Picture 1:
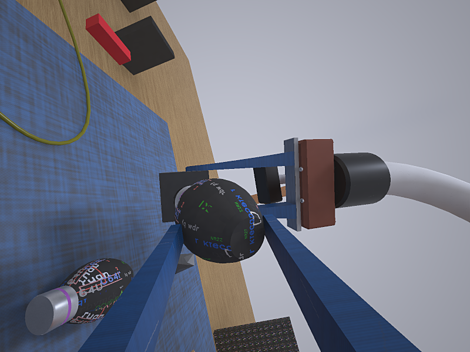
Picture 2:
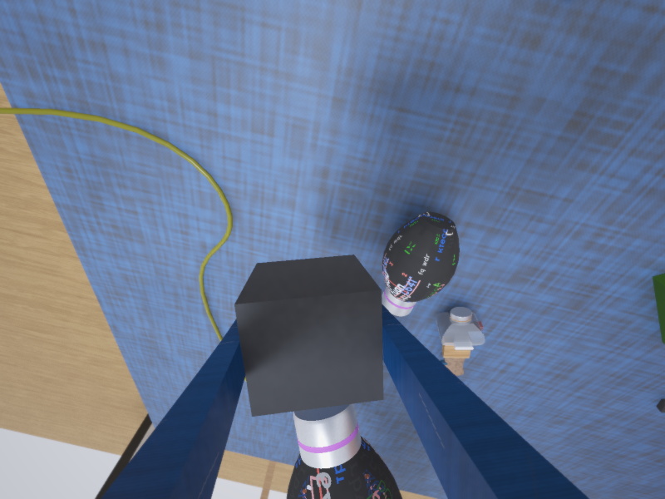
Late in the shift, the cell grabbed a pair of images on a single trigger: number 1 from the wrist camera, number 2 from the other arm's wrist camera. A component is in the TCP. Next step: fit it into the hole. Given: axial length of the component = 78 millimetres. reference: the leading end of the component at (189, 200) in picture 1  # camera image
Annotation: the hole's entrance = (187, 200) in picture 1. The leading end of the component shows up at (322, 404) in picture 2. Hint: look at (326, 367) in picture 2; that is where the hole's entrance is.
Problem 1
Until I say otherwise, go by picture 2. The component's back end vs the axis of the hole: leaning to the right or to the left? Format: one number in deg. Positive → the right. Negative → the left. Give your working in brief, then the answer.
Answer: Tip at (322, 404)
30 mm back along its center line: (337, 481)
If it were straight, that would be at (327, 462)
The difference has a component of 8.8 px to the right
At about 2.42 px/mm, that's 8.8 / 2.42 = 3.6 mm
Its back end leans asin(3.6 / 30) = 7° that way, so its tip points to the left
Answer: +7

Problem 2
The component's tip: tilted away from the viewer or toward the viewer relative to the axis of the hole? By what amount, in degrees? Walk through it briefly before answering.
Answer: Tip at (322, 404)
30 mm back along its center line: (337, 481)
If it were straight, that would be at (327, 462)
The difference has a component of 23.1 px toward the viewer
At about 2.45 px/mm, that's 23.1 / 2.45 = 9.4 mm
Its back end leans asin(9.4 / 30) = 18° that way, so its tip points away from the viewer
Answer: away, 18 deg

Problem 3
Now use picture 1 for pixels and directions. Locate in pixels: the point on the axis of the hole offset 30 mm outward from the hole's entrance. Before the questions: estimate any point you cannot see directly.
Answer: (188, 207)

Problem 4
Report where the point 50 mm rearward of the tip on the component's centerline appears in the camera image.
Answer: (219, 219)

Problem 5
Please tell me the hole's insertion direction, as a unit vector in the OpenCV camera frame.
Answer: [-0.23, -0.04, 0.97]

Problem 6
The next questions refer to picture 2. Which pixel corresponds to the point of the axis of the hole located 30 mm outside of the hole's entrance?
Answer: (331, 428)

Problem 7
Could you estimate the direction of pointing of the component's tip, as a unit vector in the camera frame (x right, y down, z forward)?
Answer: [-0.20, -0.98, 0.07]

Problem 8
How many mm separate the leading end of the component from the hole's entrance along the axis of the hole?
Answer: 15.9 mm

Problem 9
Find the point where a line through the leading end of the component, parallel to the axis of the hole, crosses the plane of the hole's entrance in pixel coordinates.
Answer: (320, 370)

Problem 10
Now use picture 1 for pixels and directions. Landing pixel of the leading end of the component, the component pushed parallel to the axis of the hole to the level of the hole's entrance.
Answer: (189, 197)
